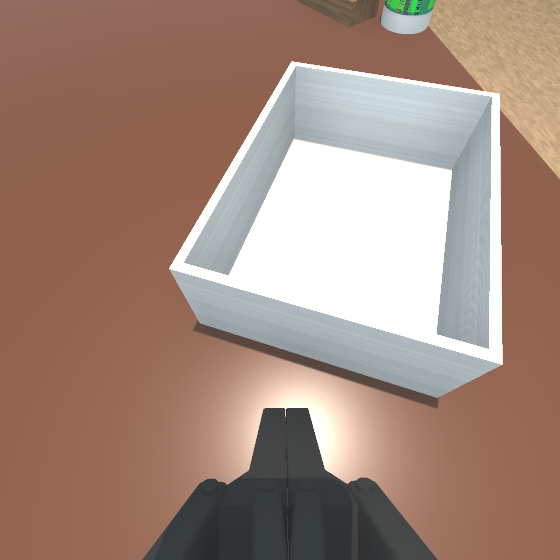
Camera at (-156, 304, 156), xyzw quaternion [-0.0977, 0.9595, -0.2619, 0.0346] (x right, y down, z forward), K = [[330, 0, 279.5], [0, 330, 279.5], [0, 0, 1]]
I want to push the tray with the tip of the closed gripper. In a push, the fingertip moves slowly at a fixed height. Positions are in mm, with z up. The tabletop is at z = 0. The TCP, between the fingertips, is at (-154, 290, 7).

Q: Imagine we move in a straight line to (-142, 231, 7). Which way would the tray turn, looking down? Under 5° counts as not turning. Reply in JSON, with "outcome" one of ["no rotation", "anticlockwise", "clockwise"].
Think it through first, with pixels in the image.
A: The push goes from (286, 434) to (287, 302).
In the image, it goes mostly up.
The center of mass is at (351, 215). Projected to the push's height, it's at (348, 228).
The push's line passes left of the center of mass.
Pushing up, left of the center of mass, turns it clockwise.
Answer: {"outcome": "clockwise"}
